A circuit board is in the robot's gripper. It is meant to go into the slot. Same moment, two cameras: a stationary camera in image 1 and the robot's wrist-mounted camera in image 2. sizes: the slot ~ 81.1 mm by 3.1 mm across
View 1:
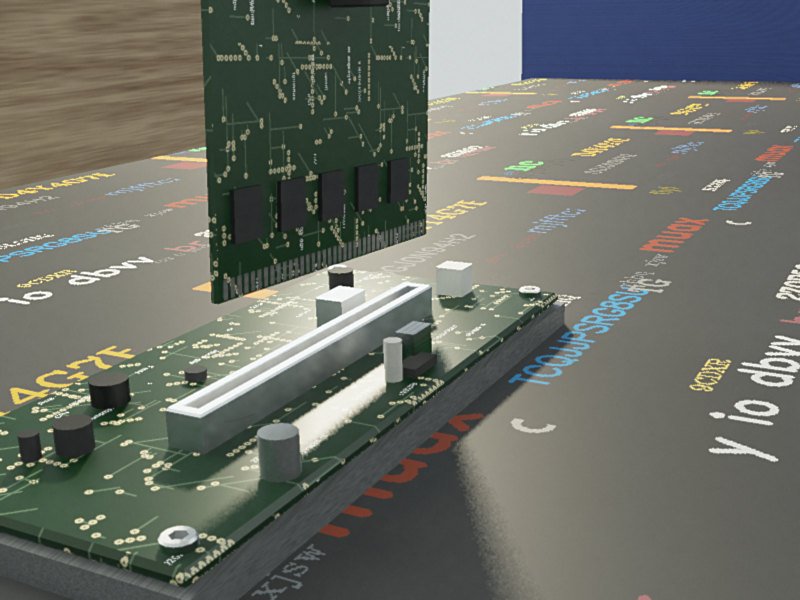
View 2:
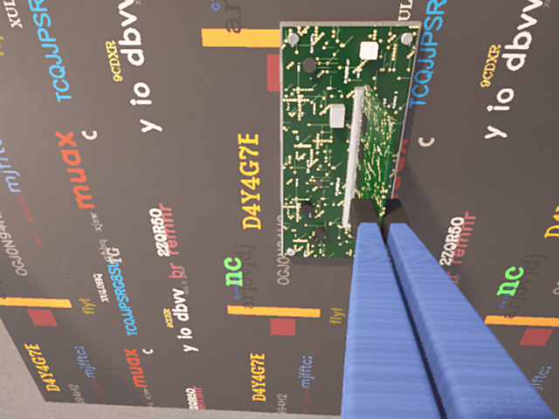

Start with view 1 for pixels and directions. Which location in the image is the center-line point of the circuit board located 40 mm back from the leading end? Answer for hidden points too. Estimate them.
(335, 63)
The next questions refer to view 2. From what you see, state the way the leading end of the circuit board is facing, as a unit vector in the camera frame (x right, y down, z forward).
[0.04, -0.48, 0.87]
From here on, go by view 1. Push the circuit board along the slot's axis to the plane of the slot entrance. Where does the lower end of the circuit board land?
(338, 322)
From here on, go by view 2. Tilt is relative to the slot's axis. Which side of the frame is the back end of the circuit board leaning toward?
Right
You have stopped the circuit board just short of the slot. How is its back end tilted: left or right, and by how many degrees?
Right, 2°
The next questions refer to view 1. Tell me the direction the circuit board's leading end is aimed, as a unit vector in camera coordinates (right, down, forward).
[-0.01, 0.97, 0.24]
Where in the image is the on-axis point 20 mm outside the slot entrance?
(316, 238)
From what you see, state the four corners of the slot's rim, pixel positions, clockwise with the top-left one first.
(185, 404), (406, 285), (418, 286), (200, 407)
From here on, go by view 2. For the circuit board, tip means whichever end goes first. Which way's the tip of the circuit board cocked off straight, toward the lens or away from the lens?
Away
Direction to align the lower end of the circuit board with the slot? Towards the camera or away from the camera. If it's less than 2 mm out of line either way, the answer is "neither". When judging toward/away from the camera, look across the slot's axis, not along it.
away
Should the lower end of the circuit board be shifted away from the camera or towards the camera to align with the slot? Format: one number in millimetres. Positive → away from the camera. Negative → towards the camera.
9
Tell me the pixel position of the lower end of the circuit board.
(357, 160)
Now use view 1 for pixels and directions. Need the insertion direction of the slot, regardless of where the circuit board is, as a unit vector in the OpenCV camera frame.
[0.03, 0.96, 0.28]
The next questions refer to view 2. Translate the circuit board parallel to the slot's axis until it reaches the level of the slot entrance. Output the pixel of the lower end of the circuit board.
(355, 151)
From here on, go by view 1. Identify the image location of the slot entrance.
(320, 336)
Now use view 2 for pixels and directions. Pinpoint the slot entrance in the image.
(356, 166)
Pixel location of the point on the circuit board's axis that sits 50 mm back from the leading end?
(373, 205)
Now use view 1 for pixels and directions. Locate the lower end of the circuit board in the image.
(336, 263)
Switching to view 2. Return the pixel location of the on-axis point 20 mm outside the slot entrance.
(360, 182)
